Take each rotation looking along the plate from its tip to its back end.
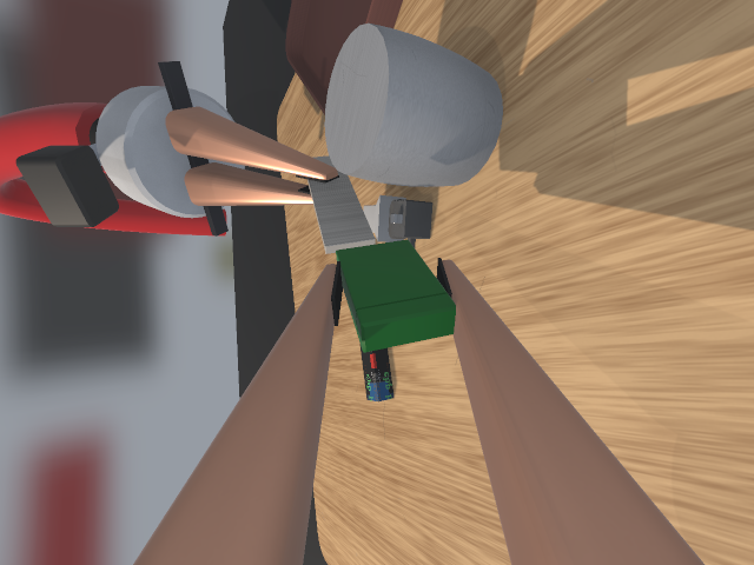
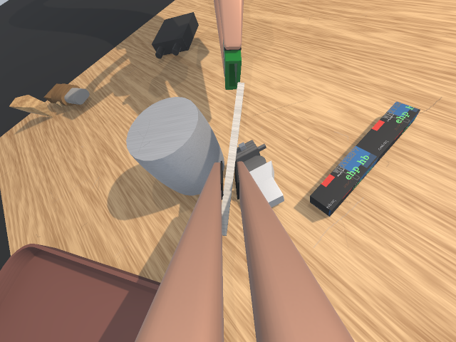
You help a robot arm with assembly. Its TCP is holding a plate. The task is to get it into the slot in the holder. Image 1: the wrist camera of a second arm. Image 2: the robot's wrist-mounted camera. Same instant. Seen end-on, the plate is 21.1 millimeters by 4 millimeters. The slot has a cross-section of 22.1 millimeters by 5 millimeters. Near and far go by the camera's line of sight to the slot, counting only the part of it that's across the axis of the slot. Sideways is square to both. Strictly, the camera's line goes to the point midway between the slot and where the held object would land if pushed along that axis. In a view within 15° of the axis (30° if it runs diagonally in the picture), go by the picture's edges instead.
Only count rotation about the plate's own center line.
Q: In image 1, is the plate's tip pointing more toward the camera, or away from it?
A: Toward
